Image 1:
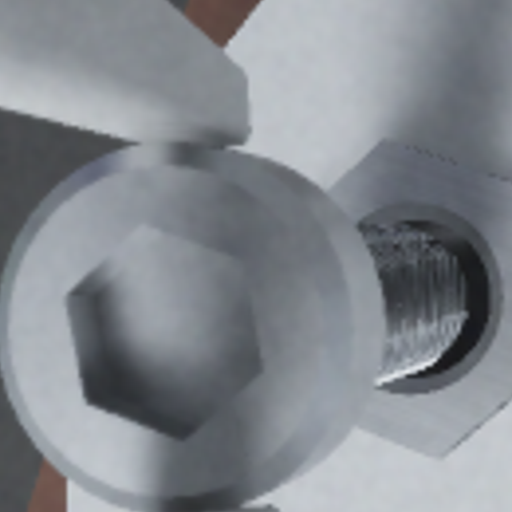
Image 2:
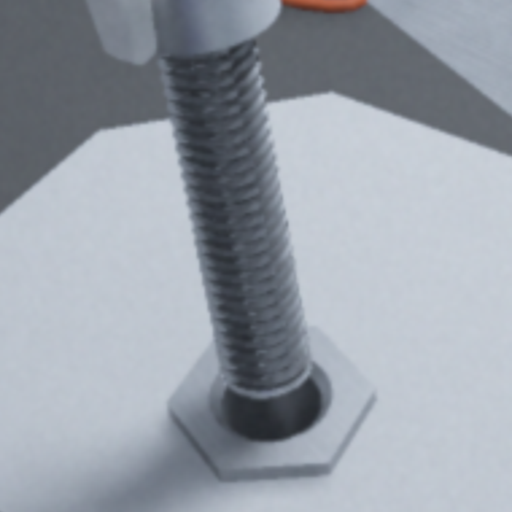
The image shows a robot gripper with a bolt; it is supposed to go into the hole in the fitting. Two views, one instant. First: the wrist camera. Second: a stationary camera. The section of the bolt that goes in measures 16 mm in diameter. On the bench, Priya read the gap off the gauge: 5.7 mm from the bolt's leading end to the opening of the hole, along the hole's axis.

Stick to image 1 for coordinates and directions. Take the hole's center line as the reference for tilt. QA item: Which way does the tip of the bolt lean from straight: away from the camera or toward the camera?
The tip leans 8° away from the camera.

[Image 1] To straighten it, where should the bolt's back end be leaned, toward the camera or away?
It should be leaned away from the camera.

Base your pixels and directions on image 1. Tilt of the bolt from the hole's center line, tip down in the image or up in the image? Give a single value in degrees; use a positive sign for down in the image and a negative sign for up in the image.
-3

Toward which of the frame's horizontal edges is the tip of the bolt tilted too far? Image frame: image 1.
Toward the top edge

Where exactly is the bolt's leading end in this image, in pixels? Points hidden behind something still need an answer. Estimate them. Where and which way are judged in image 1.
(396,299)

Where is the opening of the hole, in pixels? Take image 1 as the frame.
(409,298)

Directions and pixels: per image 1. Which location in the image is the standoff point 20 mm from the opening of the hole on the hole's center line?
(347,292)

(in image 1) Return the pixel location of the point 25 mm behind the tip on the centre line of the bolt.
(345,306)

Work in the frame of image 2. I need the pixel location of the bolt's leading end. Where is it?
(266,369)

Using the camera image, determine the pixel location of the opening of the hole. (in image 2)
(270,394)

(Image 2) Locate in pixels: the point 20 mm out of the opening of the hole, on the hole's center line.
(259,307)

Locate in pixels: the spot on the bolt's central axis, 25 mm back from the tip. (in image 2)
(243,246)

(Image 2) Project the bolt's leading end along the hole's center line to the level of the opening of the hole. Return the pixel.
(269,393)

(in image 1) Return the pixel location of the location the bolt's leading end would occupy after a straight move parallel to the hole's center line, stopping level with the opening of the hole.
(412,301)
